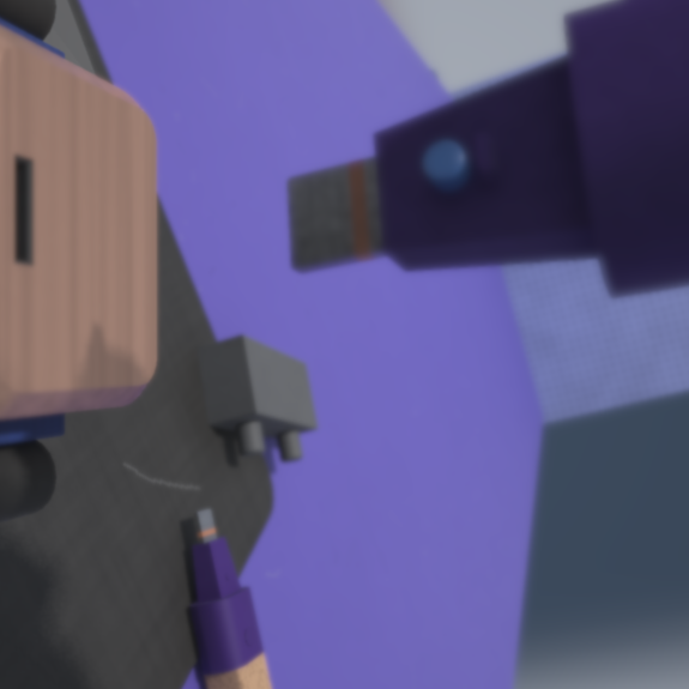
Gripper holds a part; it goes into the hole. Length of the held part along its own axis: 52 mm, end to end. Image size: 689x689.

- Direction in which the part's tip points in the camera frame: [-0.91, 0.15, 0.38]
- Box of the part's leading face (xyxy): [286, 178, 298, 274]
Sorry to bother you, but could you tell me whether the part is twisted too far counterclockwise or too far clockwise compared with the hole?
Clockwise
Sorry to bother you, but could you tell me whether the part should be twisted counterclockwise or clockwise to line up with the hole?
Counterclockwise
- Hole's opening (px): (24, 210)
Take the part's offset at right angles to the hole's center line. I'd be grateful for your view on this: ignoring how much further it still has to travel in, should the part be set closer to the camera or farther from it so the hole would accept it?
closer
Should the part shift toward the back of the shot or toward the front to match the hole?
Toward the front
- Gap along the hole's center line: 17.9 mm
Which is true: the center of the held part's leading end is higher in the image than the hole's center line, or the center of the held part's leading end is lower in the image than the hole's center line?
Lower
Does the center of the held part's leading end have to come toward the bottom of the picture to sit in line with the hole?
No
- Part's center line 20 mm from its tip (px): (603, 155)
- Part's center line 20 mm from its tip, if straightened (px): (608, 209)
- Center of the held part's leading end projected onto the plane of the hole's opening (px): (66, 238)
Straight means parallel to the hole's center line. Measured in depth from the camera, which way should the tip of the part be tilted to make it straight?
Toward the camera
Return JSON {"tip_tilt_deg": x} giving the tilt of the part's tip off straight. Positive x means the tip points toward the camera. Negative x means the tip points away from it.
{"tip_tilt_deg": -2}
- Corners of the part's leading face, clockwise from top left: (286, 178), (293, 183), (298, 274), (291, 270)
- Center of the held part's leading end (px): (292, 226)
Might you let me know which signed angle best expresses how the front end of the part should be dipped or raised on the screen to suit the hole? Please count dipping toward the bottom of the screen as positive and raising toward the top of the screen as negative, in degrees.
-9°
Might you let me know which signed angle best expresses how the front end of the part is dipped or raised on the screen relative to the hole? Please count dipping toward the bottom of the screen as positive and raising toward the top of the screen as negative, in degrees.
+9°
